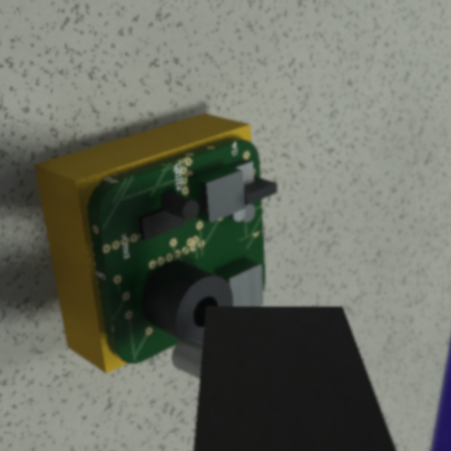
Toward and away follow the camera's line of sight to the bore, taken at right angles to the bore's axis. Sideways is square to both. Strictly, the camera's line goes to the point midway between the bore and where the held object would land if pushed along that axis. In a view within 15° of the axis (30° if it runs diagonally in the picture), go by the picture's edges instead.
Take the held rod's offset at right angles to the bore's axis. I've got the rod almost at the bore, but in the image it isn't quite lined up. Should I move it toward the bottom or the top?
top
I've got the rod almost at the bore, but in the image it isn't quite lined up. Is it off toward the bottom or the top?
bottom
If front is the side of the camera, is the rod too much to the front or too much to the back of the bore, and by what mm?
Too much to the front, 9.9 mm.
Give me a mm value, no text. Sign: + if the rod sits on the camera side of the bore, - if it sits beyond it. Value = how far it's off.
9.9
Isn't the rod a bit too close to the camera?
Yes
